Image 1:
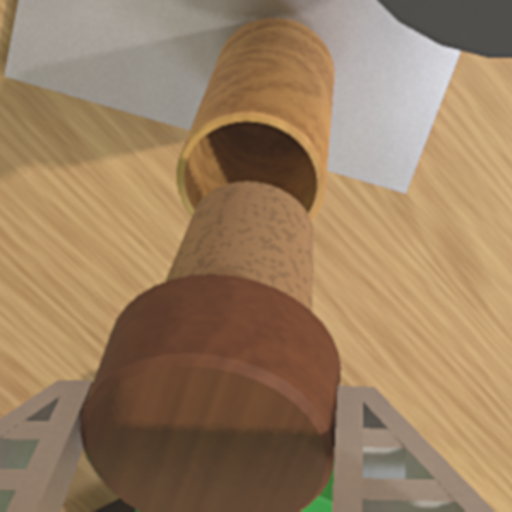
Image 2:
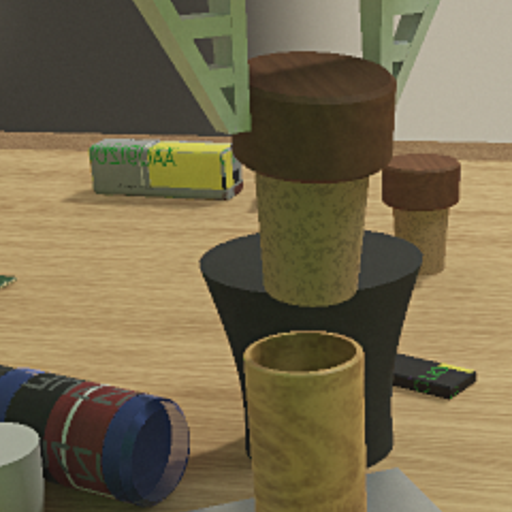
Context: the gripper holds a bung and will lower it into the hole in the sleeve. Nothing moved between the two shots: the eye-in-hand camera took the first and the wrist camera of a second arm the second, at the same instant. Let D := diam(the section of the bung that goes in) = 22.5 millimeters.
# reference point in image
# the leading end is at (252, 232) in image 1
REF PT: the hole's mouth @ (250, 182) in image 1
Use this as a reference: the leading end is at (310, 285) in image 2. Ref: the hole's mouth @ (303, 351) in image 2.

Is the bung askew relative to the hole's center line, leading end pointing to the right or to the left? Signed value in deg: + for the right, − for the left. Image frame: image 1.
0.0
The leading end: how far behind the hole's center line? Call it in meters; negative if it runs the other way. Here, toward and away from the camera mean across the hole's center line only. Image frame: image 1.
0.001
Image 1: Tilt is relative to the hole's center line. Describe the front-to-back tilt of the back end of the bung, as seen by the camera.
Leaning away from the camera
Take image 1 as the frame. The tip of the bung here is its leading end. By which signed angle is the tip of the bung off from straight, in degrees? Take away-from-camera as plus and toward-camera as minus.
-7.9°
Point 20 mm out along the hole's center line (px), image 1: (236, 242)
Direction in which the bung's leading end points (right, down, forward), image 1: [0.08, -0.51, 0.86]
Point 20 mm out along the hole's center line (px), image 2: (298, 261)
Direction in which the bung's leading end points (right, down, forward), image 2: [-0.05, 0.80, 0.59]
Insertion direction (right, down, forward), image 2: [0.01, 0.87, 0.49]
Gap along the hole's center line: 0.015 m
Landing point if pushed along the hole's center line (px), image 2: (313, 351)
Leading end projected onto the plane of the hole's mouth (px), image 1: (261, 189)
